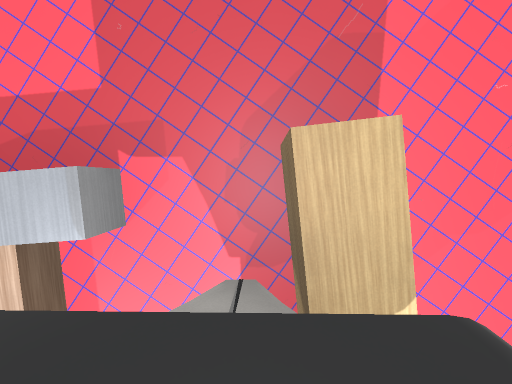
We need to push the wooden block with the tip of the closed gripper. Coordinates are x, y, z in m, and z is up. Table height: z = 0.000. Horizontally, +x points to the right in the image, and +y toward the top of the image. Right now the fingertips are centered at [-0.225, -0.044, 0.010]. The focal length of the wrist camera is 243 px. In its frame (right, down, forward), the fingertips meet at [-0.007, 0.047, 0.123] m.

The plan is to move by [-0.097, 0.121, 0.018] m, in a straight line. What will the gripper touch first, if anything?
Nothing
